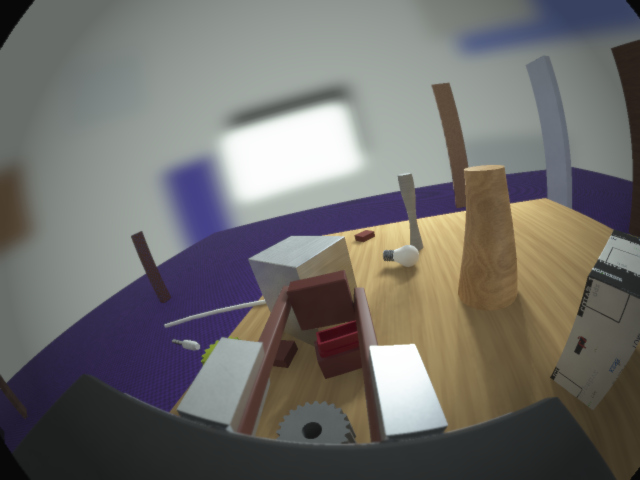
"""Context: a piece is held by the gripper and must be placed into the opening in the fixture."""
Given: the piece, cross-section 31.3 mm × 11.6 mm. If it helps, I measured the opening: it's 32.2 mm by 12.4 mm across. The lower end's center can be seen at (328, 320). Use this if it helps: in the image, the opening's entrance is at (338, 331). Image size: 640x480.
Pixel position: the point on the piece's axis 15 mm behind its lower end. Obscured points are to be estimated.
(321, 299)

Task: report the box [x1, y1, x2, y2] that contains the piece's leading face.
[303, 309, 355, 330]

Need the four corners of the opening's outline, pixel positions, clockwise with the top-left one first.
(318, 333), (356, 320), (360, 329), (320, 342)

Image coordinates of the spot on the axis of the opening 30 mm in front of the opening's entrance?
(329, 301)

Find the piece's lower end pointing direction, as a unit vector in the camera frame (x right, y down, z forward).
[0.25, 0.92, 0.31]

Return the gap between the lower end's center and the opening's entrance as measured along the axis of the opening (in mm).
38.6

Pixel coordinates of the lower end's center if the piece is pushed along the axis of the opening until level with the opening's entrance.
(343, 363)

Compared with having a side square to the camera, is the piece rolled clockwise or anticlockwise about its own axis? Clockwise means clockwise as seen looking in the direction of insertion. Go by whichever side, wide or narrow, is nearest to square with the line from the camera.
Clockwise

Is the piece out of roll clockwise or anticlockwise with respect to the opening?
Clockwise

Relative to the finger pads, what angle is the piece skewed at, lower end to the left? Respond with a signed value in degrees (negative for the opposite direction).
-15

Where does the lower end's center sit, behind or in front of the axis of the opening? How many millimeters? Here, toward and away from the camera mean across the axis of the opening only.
34.7 mm in front
